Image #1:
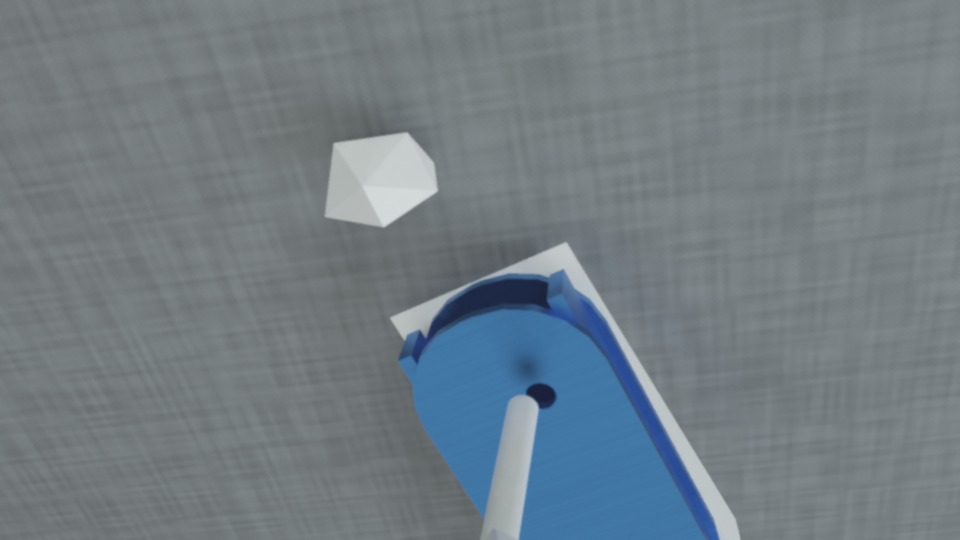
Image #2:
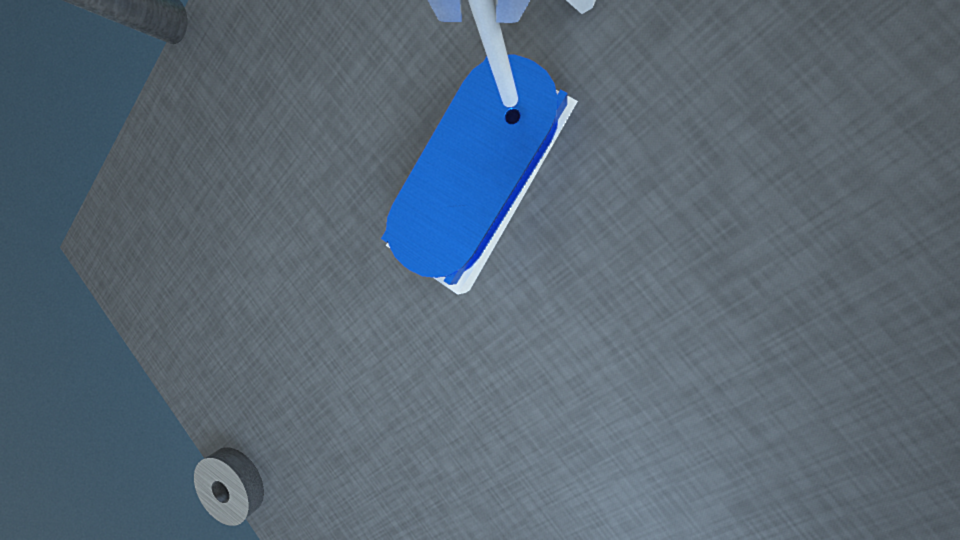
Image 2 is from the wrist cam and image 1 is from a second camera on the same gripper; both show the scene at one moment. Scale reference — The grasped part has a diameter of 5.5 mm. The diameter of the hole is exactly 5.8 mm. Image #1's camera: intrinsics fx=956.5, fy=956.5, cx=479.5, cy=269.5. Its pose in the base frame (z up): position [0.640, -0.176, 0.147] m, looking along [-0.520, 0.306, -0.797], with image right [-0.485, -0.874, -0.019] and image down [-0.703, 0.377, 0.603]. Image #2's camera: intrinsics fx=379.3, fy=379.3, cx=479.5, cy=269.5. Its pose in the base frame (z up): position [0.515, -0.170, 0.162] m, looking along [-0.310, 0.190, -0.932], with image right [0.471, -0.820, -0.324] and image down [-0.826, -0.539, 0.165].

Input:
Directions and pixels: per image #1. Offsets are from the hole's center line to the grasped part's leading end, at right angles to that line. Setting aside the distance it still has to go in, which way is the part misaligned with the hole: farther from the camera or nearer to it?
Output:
Nearer
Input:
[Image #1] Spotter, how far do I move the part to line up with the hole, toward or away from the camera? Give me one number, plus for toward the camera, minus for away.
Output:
-1.5 mm
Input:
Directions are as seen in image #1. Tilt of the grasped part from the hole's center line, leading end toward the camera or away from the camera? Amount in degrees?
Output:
1 deg away
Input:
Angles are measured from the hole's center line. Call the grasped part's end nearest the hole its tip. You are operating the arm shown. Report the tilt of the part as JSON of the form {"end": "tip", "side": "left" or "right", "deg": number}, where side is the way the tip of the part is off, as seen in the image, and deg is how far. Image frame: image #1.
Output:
{"end": "tip", "side": "right", "deg": 2}
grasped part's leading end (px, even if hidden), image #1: x=523, y=406
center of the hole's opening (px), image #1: x=540, y=396
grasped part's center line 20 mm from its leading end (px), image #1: x=511, y=474
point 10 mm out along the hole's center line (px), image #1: x=537, y=428
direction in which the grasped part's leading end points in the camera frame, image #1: [0.14, -0.43, 0.89]
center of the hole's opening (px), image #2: x=512, y=116
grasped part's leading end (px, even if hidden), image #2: x=510, y=100
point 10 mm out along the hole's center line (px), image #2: x=508, y=104
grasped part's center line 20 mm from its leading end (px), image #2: x=501, y=69
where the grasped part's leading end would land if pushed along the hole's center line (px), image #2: x=512, y=107
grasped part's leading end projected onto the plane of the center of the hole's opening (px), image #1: x=525, y=388
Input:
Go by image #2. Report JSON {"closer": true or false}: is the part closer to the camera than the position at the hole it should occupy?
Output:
{"closer": false}
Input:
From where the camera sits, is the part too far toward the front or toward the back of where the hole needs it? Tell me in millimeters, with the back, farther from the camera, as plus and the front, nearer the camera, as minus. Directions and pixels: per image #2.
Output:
+3.1 mm
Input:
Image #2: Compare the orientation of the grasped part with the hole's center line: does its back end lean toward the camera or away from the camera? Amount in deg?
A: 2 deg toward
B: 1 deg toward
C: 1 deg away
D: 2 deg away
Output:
D
